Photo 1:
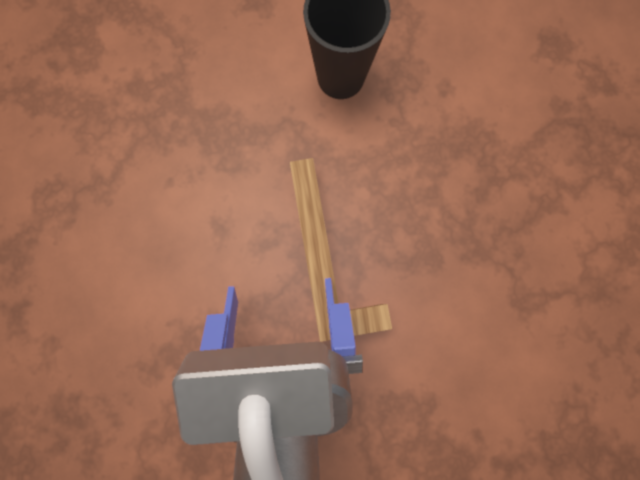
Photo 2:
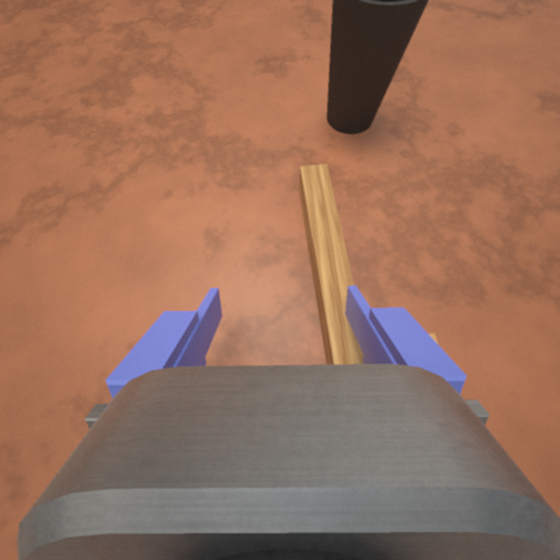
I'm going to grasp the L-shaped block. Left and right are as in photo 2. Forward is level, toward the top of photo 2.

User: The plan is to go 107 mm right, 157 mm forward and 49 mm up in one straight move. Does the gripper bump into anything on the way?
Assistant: No.
